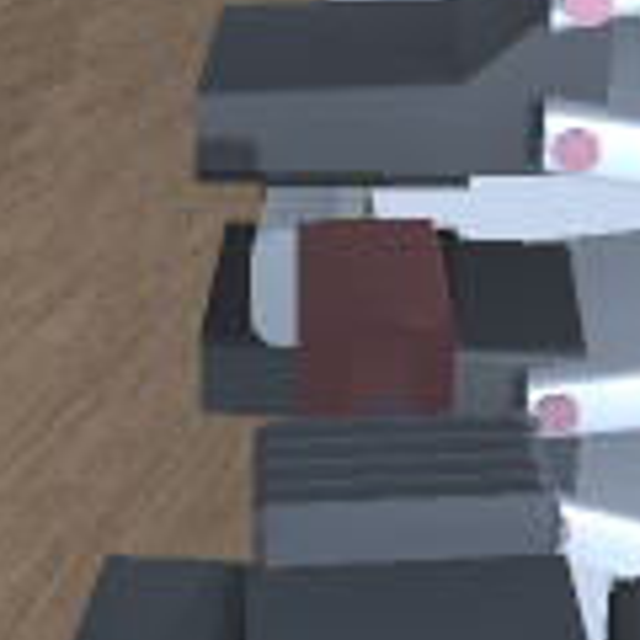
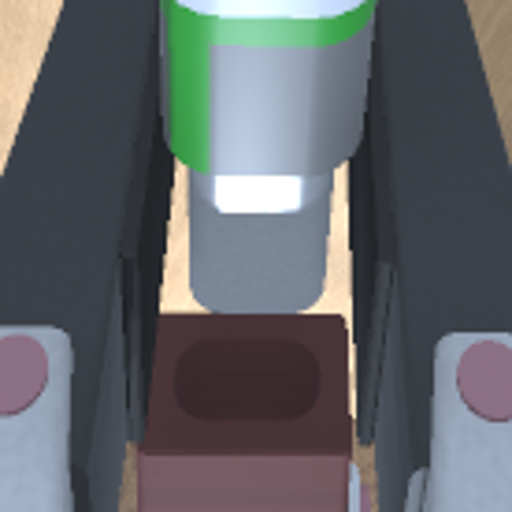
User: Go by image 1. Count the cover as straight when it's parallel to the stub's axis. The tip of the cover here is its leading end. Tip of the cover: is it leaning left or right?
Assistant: Left.
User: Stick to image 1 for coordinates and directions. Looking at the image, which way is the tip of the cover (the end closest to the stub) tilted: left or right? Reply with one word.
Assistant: left
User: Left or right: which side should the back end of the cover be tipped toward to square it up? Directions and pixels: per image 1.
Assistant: Left
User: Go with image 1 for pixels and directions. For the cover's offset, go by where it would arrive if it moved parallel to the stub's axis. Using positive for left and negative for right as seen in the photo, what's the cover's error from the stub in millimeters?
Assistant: -7.3 mm
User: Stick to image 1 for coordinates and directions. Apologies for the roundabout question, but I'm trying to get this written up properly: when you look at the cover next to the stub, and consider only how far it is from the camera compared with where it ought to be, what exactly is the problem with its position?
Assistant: It's too close to the camera
